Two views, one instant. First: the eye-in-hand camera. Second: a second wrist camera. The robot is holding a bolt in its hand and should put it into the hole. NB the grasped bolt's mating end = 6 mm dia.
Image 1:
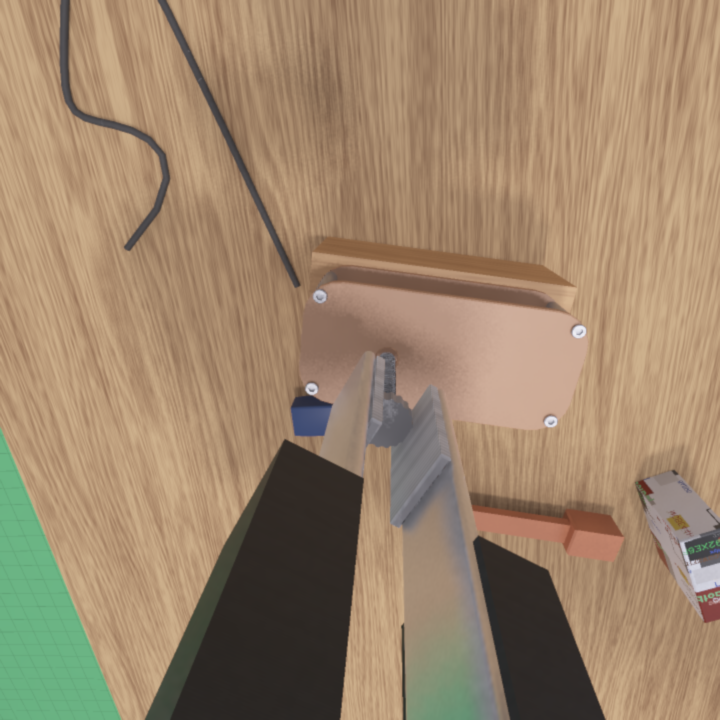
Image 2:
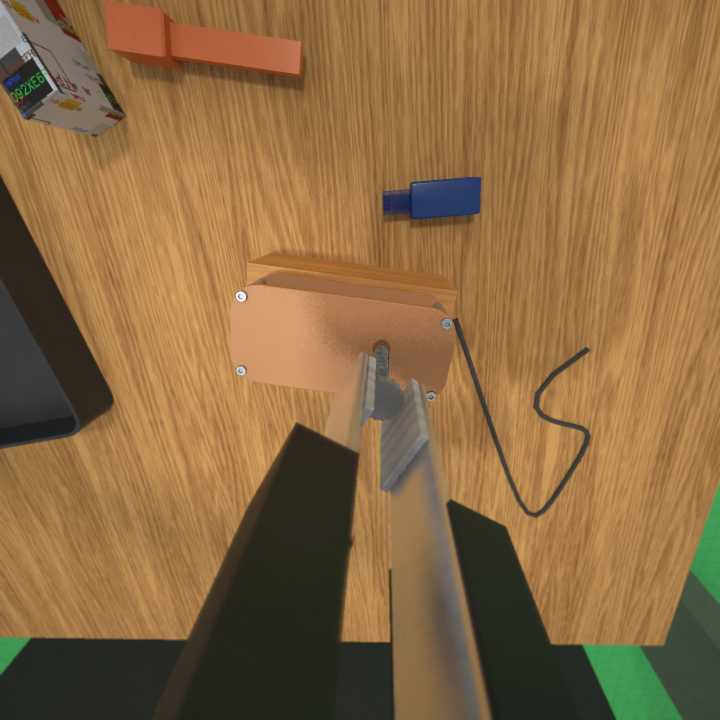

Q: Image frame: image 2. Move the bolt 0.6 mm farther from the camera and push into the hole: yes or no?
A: No. That move goes the wrong way. Shift the bolt 0.6 mm closer to the camera. Then slide it straight in.
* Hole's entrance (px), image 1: (387, 358)
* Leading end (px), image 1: (386, 359)
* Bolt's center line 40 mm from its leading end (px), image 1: (384, 417)
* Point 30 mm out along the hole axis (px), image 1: (386, 397)
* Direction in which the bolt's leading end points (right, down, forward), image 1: [0.06, -0.38, 0.92]
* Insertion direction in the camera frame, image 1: [0.06, -0.38, 0.93]
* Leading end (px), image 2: (381, 352)
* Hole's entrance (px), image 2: (381, 348)
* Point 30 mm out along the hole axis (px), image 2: (380, 378)
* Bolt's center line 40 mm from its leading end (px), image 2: (380, 396)
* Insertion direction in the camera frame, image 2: [0.06, -0.37, 0.93]
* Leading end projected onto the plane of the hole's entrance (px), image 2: (381, 350)
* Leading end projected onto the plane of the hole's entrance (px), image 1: (387, 356)

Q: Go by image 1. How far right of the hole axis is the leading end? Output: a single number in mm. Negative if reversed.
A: -0.2
